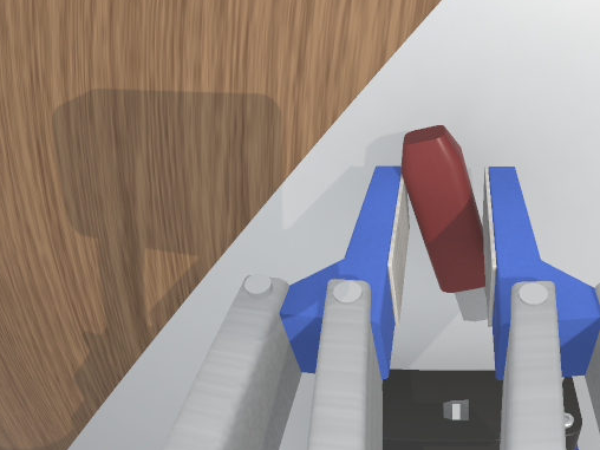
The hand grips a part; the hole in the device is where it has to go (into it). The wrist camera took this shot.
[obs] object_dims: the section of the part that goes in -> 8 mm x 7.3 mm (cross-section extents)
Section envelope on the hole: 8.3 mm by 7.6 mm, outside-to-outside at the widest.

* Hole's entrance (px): (456, 410)
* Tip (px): (477, 311)
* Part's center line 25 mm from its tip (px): (454, 235)
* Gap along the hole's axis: 43.1 mm
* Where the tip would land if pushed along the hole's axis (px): (474, 409)
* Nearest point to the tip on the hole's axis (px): (456, 311)
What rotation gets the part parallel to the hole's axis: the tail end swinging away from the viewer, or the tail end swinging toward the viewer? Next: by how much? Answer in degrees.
1° away
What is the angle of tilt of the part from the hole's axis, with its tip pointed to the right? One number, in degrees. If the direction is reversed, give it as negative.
14
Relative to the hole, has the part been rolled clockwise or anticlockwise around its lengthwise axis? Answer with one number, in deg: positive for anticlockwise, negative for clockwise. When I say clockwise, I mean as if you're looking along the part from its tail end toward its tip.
0
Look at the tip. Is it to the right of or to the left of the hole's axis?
Right
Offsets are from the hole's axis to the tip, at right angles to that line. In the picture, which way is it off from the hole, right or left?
right
